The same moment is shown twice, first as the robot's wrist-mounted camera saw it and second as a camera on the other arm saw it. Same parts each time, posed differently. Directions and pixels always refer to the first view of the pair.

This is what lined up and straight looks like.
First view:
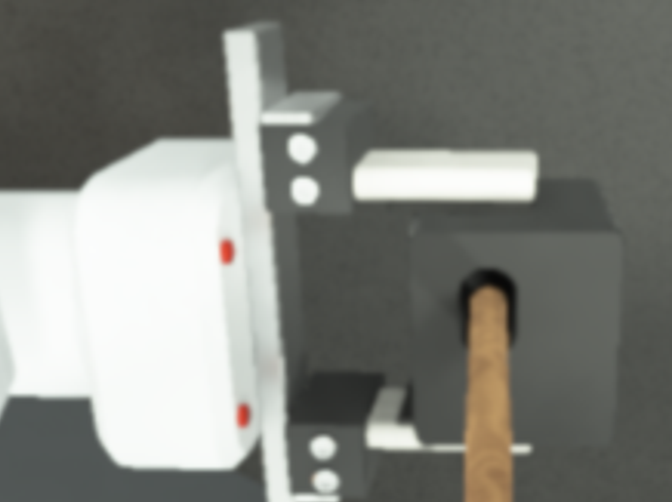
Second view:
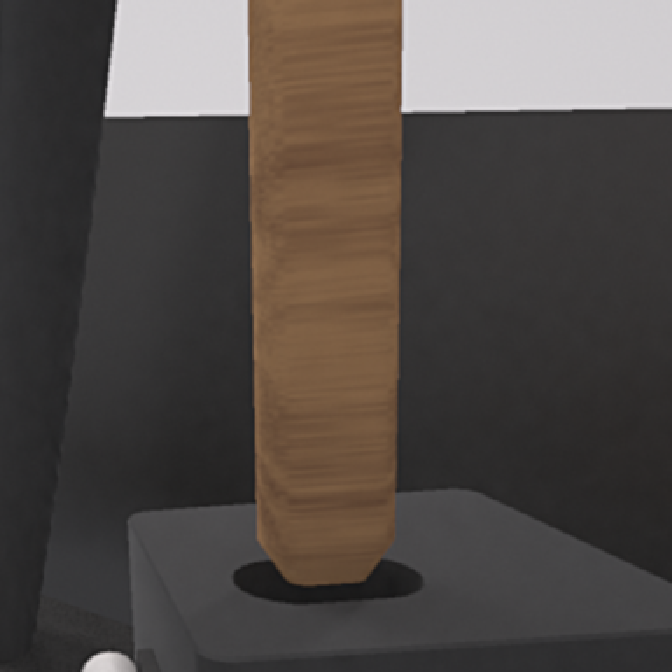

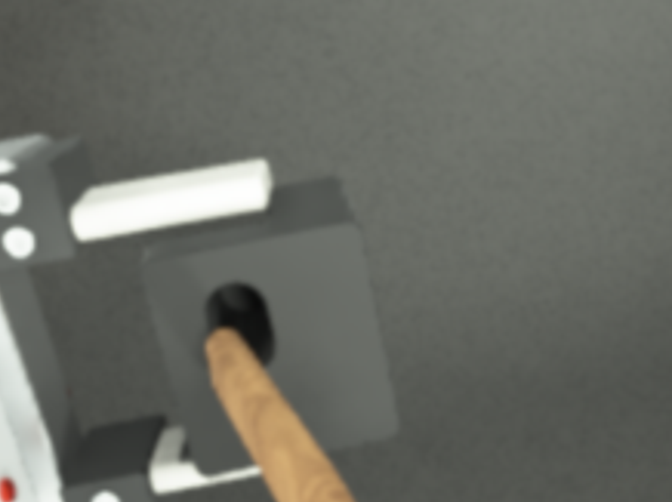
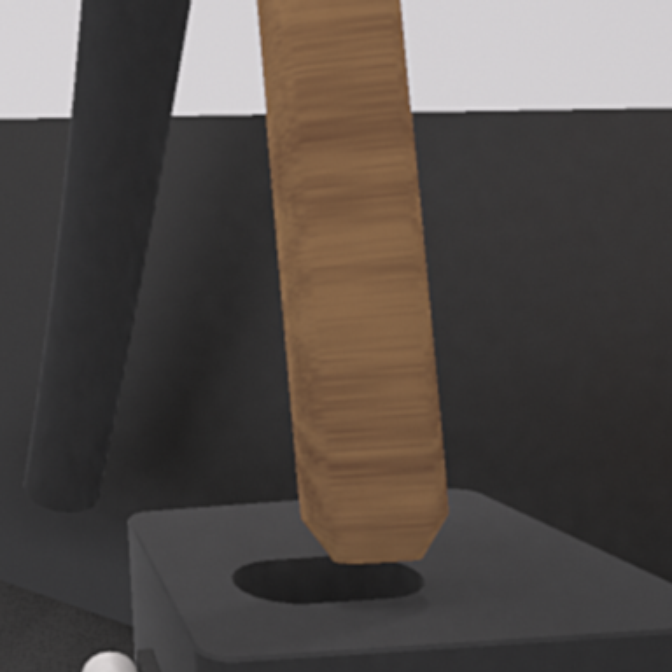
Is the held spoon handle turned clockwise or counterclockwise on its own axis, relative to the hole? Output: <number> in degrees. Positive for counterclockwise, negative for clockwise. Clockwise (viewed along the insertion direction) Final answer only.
-3.8
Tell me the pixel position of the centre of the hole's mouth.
[240, 329]

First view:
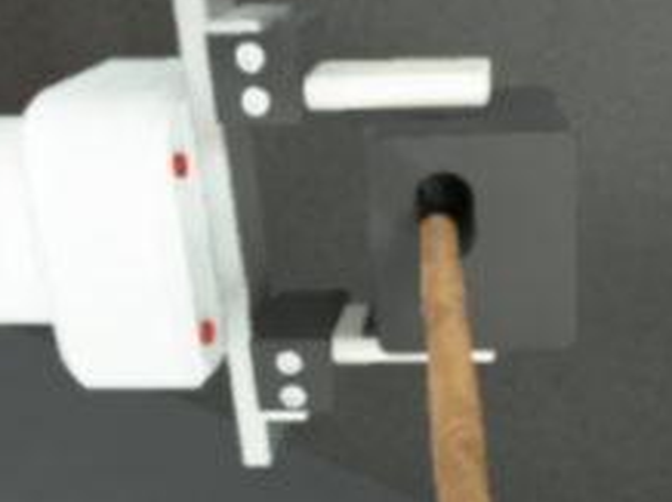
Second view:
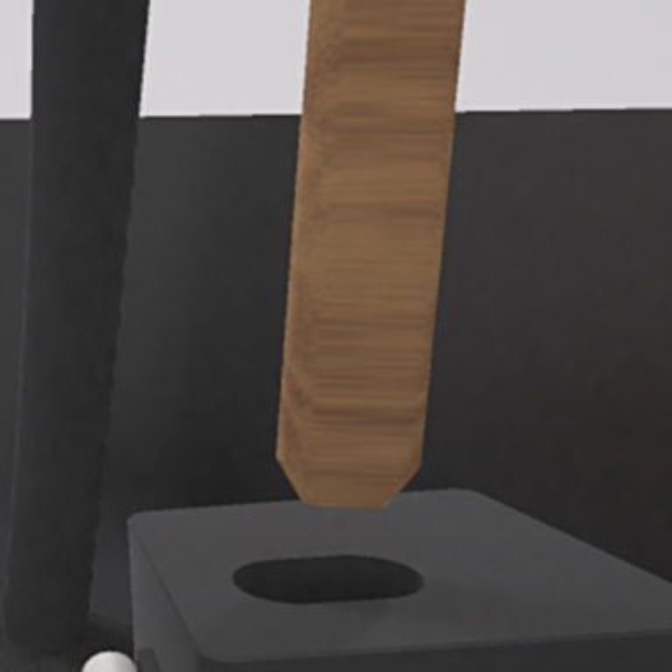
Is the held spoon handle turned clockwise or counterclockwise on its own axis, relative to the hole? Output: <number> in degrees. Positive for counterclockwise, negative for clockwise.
-1.7
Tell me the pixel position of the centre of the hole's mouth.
[445, 218]

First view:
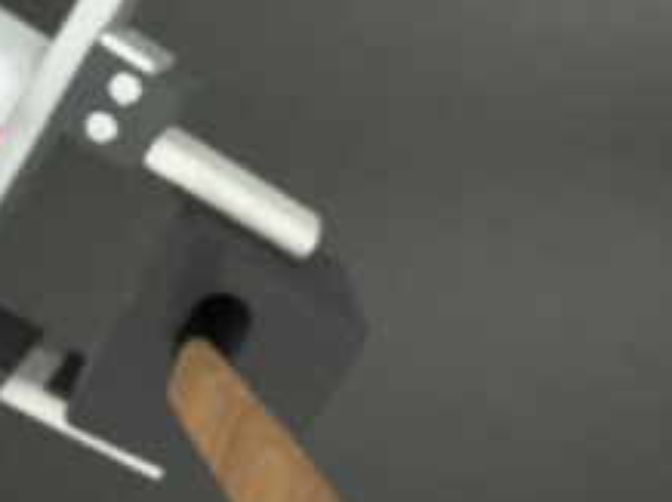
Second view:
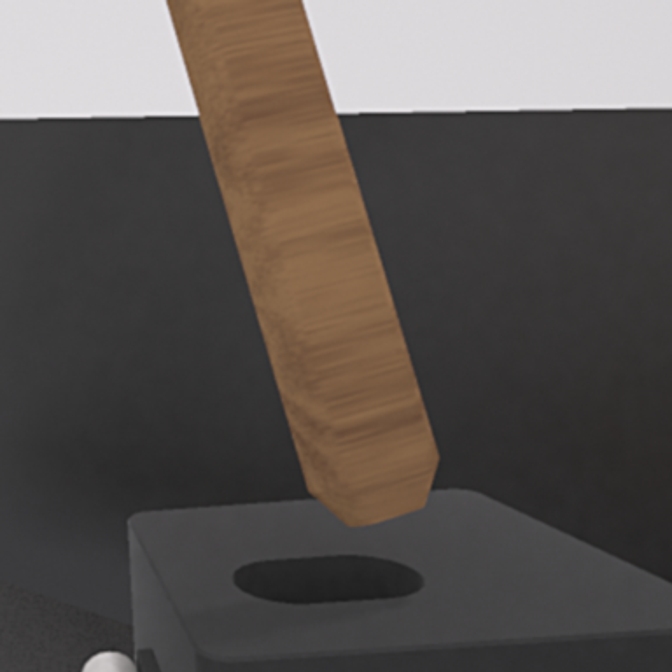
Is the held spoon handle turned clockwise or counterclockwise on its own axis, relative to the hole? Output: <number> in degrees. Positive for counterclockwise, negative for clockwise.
13.3
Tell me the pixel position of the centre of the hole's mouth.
[211, 336]

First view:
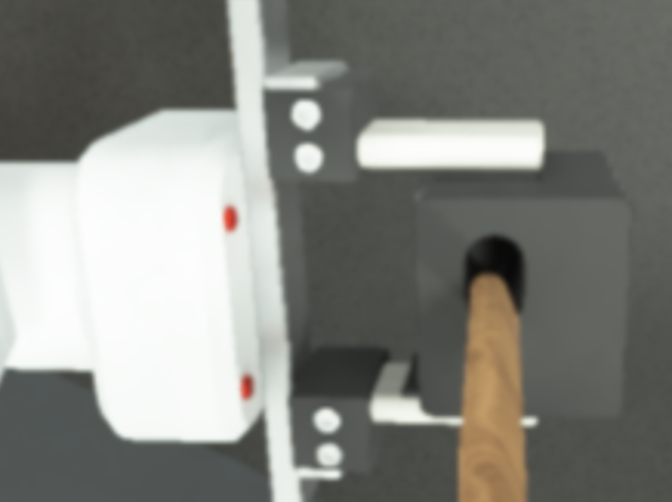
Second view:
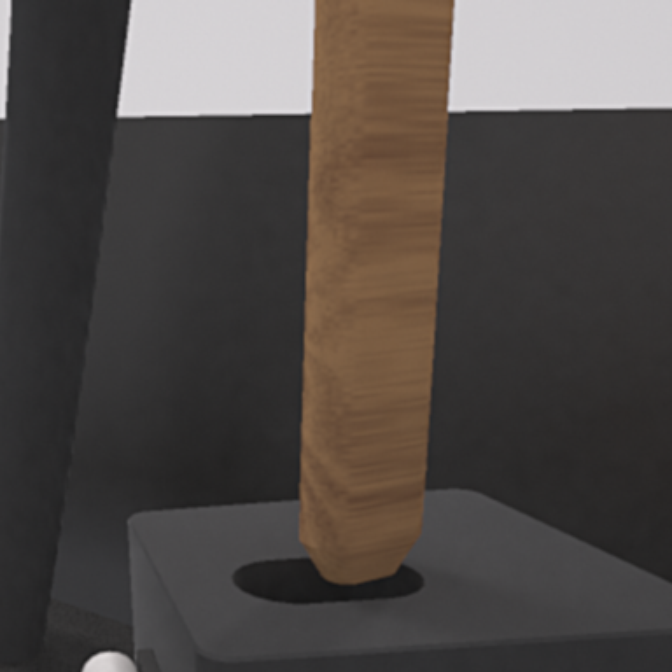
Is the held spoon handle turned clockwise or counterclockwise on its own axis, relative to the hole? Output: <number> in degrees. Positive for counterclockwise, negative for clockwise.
21.4
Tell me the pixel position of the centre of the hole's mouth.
[494, 281]
